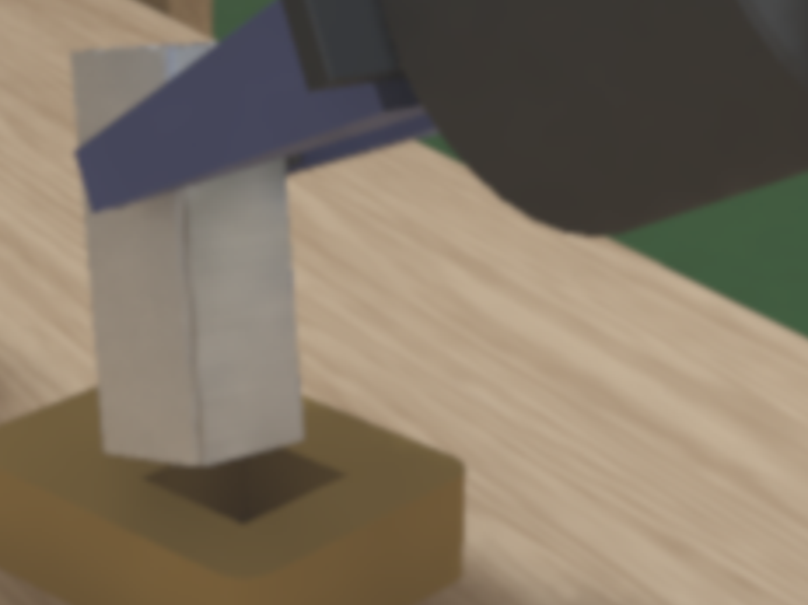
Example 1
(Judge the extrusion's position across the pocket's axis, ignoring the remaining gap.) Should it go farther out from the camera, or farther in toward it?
Farther out from the camera, 6 mm.
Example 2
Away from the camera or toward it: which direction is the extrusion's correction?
Away from the camera.
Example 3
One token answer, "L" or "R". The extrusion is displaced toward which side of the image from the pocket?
L
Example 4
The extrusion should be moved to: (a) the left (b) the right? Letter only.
b
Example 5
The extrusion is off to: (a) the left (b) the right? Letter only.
a
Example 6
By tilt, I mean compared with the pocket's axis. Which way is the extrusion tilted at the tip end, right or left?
Right
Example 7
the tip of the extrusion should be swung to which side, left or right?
left
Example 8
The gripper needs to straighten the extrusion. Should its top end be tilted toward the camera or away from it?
toward
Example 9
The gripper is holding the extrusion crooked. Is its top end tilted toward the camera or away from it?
away
